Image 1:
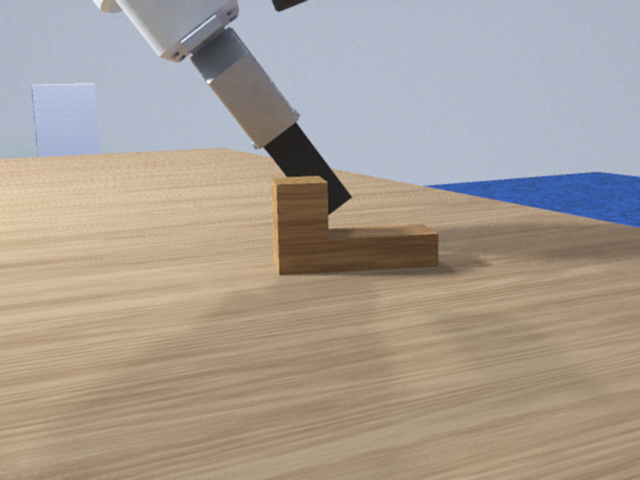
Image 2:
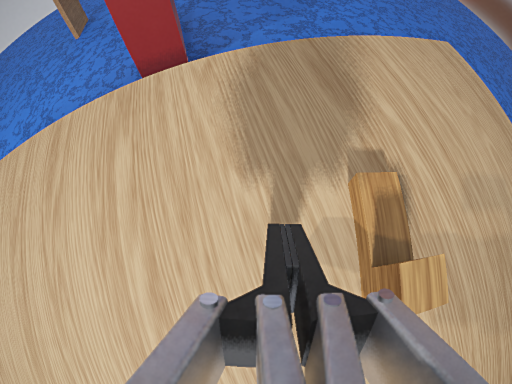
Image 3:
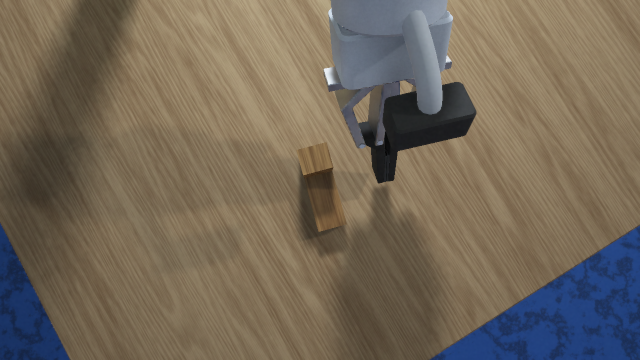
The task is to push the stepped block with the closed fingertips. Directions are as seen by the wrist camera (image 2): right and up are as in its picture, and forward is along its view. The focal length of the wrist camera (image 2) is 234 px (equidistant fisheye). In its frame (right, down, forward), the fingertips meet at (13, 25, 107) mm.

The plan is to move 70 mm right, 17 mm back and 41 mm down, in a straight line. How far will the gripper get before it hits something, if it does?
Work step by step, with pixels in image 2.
Path of the gripper's tip: (283, 245) to (413, 318)
Height above the table: 20 mm to 20 mm
After 46 mm, a finger hits the stepped block at (402, 298).
Answer: About 46 mm

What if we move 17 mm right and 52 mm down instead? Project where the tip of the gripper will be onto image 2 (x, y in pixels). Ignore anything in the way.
(312, 335)

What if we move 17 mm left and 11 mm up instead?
(246, 221)

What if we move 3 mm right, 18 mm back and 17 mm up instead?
(297, 213)
